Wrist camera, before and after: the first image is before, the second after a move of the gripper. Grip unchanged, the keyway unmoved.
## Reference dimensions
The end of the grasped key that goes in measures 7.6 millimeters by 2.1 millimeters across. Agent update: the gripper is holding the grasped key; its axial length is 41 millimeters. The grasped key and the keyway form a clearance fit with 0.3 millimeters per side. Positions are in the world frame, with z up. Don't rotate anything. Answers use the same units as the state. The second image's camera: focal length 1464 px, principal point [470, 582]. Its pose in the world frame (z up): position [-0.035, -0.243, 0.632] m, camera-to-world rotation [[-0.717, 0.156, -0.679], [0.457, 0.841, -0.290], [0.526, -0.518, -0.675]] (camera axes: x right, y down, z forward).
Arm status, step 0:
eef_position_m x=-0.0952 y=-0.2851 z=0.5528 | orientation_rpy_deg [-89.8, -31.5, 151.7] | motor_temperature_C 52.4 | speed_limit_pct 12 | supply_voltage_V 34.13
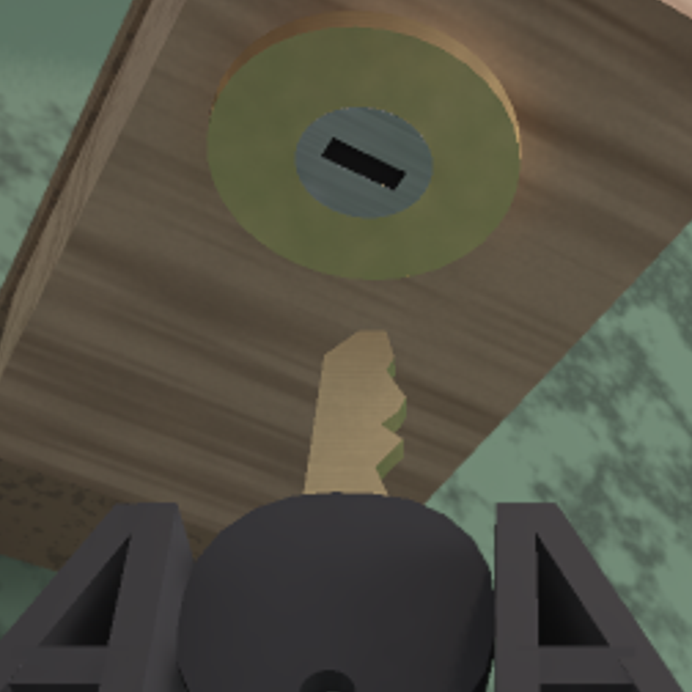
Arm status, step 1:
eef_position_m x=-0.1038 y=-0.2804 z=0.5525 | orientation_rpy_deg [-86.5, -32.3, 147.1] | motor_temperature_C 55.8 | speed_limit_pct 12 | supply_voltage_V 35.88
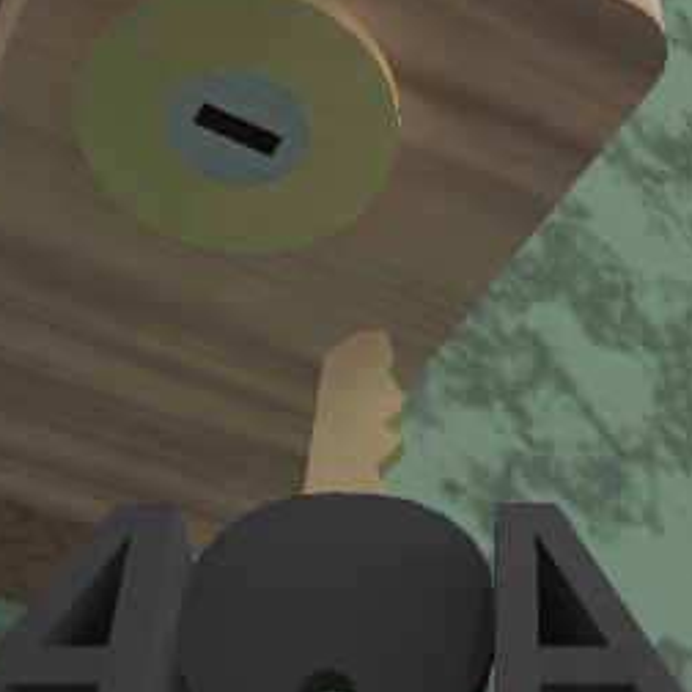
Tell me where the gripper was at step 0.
x=-0.0952 y=-0.2851 z=0.5528
